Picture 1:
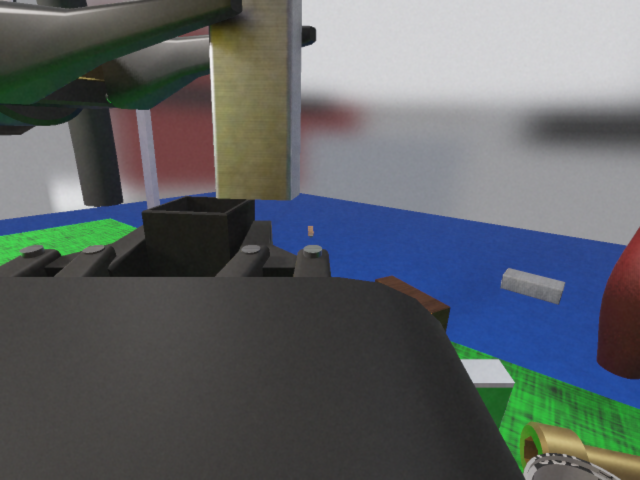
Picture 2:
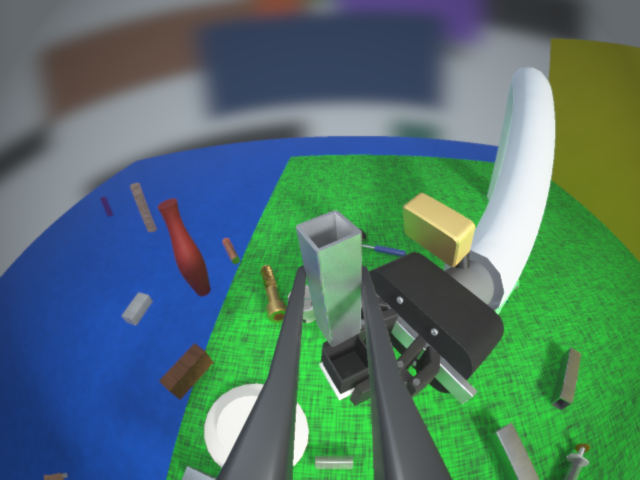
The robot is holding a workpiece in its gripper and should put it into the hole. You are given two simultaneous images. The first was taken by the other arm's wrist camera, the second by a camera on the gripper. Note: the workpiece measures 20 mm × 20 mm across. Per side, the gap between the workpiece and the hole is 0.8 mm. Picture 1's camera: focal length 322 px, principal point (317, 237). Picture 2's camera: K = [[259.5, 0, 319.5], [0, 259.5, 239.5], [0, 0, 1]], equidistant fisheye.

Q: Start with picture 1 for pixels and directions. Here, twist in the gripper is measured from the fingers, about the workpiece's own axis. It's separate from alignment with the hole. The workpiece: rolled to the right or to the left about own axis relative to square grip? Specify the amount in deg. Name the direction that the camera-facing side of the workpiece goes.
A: 29° right
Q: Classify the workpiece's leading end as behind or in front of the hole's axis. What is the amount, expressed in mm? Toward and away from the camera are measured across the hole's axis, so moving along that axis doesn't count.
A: 9.2 mm in front
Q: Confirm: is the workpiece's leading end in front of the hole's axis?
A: yes
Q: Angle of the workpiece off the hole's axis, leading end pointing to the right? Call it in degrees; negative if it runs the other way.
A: -2
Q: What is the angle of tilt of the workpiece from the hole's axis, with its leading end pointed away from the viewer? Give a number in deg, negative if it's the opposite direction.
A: -4
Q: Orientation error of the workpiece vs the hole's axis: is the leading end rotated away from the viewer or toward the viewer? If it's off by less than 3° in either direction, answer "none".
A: toward
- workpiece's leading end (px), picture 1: (261, 195)
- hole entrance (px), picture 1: (203, 203)
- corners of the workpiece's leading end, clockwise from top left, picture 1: (214, 198), (238, 191), (300, 193), (290, 200)
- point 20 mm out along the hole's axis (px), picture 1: (196, 134)
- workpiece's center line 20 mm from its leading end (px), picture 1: (260, 122)
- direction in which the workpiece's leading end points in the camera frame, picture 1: [-0.02, 0.97, 0.22]
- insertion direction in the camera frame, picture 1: [-0.01, 0.95, 0.30]
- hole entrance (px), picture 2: (350, 356)
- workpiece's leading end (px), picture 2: (338, 327)
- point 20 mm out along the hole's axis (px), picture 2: (352, 339)
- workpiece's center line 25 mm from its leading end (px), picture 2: (335, 302)
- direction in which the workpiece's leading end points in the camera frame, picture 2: [0.11, 0.77, 0.63]
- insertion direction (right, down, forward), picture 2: [0.04, 0.79, 0.61]
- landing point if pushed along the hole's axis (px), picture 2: (338, 330)
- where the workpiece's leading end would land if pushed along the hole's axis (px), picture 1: (262, 207)
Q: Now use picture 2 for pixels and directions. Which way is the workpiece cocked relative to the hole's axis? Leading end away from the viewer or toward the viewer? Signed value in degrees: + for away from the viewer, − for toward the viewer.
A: 2
